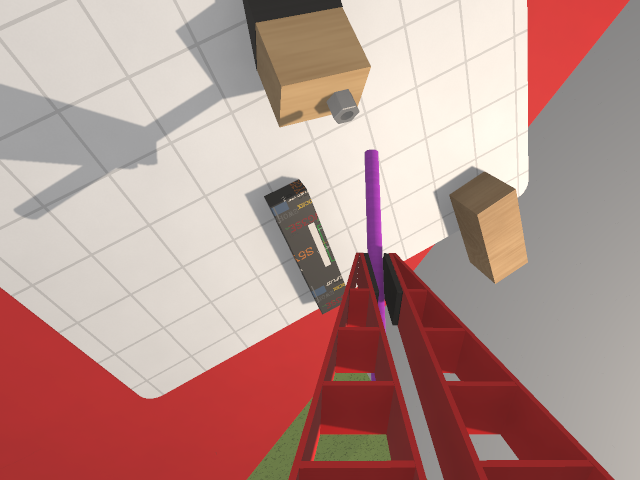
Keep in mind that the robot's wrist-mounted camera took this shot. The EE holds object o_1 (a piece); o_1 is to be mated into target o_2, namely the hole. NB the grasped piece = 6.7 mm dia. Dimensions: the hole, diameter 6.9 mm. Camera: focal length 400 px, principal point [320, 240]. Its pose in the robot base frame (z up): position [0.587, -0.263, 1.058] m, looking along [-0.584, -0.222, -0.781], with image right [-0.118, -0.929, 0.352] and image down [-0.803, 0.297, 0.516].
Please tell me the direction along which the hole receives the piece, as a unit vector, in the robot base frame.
[0.61, 0.00, -0.79]

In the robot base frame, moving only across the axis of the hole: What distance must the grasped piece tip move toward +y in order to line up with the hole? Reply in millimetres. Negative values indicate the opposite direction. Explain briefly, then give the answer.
Move to the right ≈ -3.3 mm, along [0.33, -0.91, 0.26]
Move further from the camera ≈ 3.0 mm, along [-0.72, -0.42, -0.56]
y: -3.3 × -0.91 + 3.0 × -0.42 = 1.7 mm
Answer: +1.7

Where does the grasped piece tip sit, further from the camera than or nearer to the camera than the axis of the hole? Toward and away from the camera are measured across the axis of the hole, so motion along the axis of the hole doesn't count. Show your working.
Tip at [371, 152], hole at [347, 115]
Gap along the axis ≈ 25.1 mm
Pushed straight in, it lands at [351, 109]
Its miss has a component of 3.0 px nearer to the camera
Scale that way ≈ 1.02 px/mm
Offset = 3.0 / 1.02 = 2.9 mm
Answer: Nearer

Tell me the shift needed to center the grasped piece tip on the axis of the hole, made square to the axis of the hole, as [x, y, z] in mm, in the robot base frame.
[-3.2, 1.8, -2.5]

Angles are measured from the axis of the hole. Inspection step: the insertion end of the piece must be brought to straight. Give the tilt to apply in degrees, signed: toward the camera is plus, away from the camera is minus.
7°

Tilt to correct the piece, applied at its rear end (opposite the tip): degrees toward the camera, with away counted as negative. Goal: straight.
-7°

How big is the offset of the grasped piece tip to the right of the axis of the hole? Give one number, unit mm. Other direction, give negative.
+3.3

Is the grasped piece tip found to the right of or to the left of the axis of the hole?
Right

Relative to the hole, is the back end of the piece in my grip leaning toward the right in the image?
No

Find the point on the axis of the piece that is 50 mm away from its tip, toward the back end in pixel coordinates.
[374, 254]

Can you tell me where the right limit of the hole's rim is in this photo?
[353, 112]

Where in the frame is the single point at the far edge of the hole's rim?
[348, 118]

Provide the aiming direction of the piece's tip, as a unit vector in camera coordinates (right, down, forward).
[0.01, -0.96, 0.29]

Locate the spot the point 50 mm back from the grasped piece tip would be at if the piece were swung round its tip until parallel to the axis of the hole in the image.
[414, 247]
